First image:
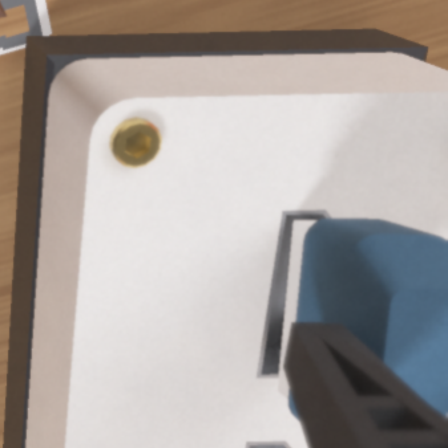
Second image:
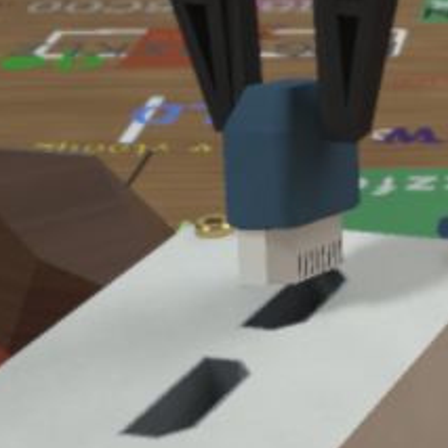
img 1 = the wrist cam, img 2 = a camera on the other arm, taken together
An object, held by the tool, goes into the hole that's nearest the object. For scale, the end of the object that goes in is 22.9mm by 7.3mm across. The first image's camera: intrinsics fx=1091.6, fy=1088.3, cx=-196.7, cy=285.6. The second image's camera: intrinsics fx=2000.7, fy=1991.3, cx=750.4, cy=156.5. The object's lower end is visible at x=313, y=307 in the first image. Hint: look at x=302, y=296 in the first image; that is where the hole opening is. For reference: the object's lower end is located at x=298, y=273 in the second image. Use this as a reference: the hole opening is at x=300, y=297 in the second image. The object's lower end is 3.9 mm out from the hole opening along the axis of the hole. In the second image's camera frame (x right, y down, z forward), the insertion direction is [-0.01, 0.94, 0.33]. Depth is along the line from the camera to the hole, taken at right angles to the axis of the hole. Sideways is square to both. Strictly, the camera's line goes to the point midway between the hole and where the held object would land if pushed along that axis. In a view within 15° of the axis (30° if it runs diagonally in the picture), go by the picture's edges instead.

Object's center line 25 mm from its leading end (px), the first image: x=402, y=355
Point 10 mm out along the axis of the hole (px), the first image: x=335, y=327
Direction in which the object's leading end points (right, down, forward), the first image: [0.07, -0.19, 0.98]
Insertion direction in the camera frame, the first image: [0.00, -0.39, 0.92]
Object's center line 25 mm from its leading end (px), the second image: x=291, y=107
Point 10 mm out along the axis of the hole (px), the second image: x=296, y=235
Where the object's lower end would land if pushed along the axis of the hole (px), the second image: x=299, y=297
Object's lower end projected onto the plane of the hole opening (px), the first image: x=301, y=295
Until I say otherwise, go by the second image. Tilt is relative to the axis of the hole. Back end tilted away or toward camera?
away
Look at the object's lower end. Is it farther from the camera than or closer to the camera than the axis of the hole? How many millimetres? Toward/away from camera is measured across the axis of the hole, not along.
Farther, 0.2 mm
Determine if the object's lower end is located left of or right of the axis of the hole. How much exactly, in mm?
Left, 0.1 mm
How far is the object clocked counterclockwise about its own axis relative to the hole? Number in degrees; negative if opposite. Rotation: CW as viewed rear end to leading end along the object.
-1
